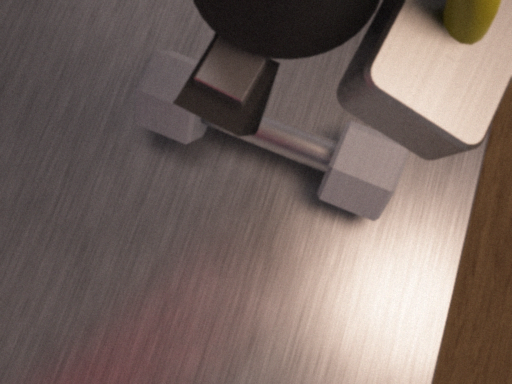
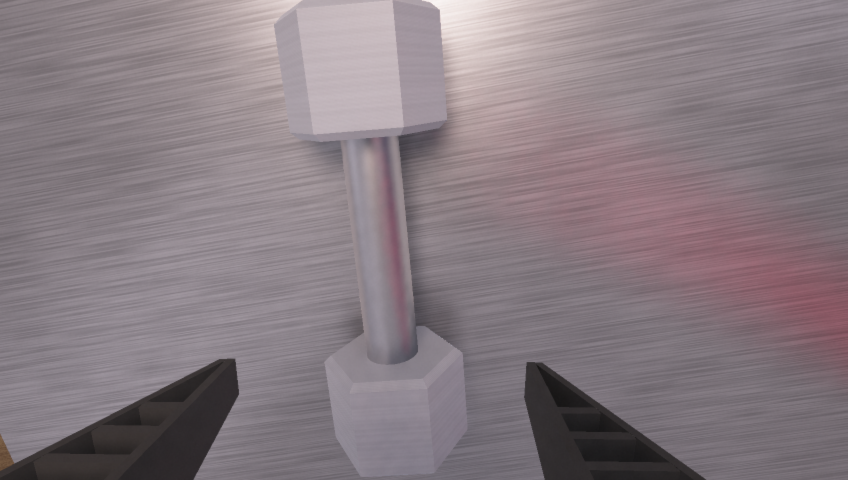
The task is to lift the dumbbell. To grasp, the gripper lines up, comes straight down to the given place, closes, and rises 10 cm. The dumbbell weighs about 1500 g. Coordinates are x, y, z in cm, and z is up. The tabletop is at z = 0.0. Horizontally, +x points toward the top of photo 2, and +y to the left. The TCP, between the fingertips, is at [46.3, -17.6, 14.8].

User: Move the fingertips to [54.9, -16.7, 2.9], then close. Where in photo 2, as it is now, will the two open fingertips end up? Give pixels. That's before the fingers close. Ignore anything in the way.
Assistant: [305, 14] and [458, 15]

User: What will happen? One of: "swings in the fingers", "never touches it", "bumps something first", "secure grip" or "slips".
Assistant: bumps something first
